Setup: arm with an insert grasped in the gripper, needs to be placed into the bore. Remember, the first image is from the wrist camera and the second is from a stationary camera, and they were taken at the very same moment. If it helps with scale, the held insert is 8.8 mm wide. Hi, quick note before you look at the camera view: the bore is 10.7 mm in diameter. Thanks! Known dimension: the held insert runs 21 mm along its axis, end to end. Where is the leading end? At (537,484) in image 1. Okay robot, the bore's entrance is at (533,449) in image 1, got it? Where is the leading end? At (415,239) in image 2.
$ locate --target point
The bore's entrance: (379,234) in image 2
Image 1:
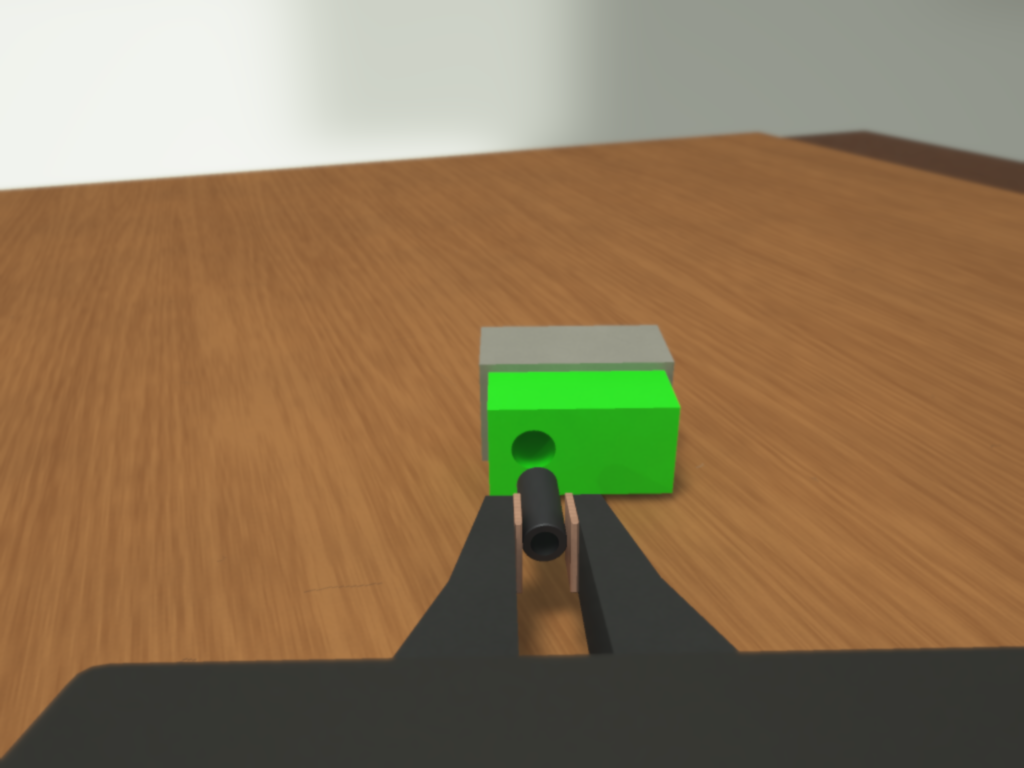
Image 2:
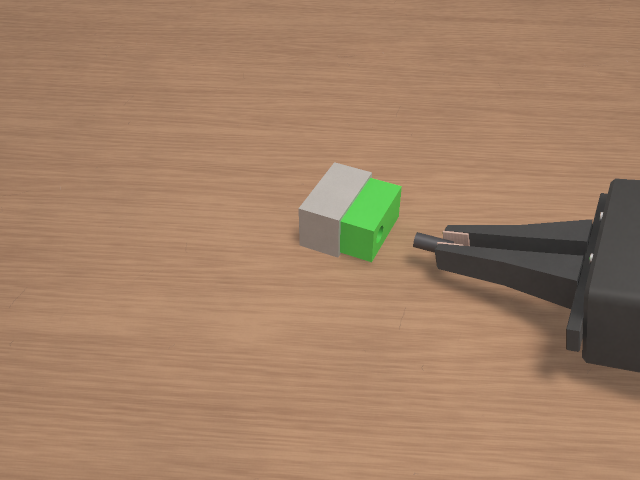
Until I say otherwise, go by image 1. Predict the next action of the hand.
Move the insert 4.0 mm away from the camera. Then push it straight in.
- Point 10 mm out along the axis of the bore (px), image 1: (535,472)
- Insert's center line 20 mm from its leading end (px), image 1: (544,540)
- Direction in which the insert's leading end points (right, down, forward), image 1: [-0.05, -0.42, 0.91]
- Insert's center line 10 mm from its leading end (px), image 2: (432,244)
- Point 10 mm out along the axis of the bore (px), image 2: (396,239)
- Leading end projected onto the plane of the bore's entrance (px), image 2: (380,229)
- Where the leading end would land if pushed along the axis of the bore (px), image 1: (533,435)

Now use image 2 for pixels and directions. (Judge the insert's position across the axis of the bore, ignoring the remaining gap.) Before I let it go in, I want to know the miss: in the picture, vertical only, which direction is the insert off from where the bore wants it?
Up
